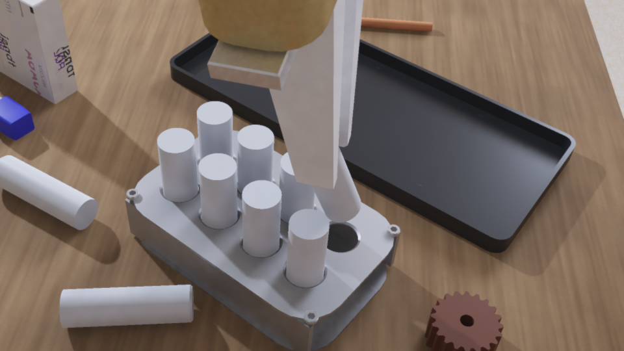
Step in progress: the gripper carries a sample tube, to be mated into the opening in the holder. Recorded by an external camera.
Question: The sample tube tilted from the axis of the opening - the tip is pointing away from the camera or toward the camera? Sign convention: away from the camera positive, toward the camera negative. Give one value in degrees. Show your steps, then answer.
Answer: Tip at x=343, y=207
10 mm back along its center line: x=337, y=195
If it were straight, that would be at x=345, y=192
The difference has a component of 2.9 px toward the camera
At about 1.67 px/mm, that's 2.9 / 1.67 = 1.7 mm
Its top leans asin(1.7 / 10) = 10° that way, so its tip points away from the camera
Final answer: 10
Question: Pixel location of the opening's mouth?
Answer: x=339, y=236
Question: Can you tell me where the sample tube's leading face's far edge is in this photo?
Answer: x=344, y=193
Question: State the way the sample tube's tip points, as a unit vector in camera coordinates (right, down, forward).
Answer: [0.27, 0.57, 0.77]
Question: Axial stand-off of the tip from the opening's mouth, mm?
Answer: 21.0 mm
